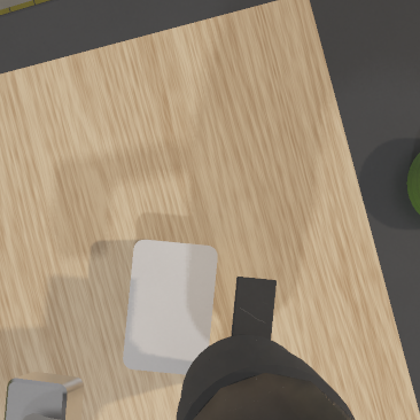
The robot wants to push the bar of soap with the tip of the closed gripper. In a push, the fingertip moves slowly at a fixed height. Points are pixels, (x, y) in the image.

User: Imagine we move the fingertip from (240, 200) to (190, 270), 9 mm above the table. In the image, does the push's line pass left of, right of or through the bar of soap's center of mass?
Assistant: Through it

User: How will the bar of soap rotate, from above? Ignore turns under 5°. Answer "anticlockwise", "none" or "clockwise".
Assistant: none
